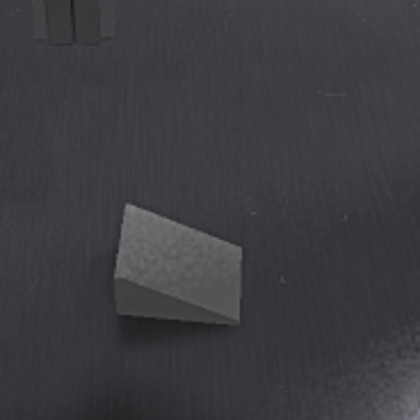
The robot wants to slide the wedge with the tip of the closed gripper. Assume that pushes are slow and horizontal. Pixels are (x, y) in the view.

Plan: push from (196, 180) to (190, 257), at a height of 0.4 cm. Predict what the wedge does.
It slides, and turns clockwise by about 15° (seen from above).
